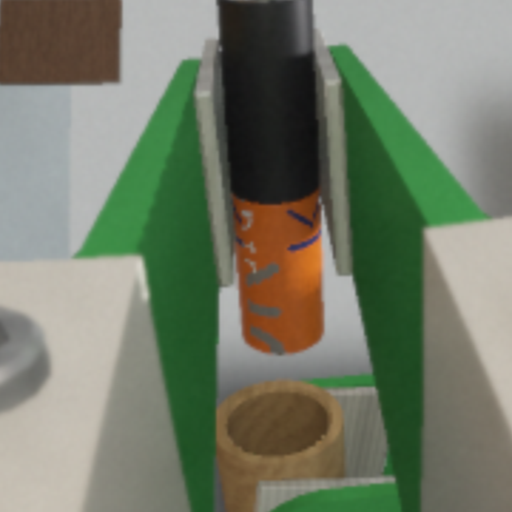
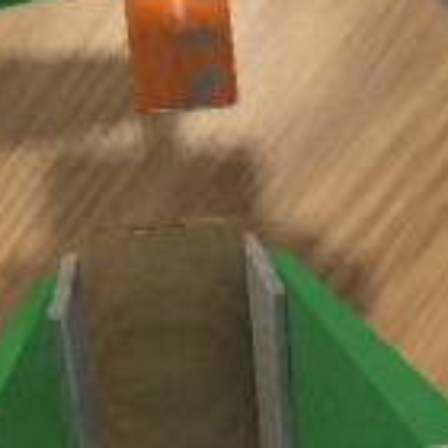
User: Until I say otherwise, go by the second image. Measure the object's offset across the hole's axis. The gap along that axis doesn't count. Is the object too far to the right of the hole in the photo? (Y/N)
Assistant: Y
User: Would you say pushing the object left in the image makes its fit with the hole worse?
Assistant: No
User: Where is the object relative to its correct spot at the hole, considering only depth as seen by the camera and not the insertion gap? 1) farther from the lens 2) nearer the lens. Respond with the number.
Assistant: 2
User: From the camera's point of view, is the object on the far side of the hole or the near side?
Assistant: The near side
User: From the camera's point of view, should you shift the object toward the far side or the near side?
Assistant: The far side
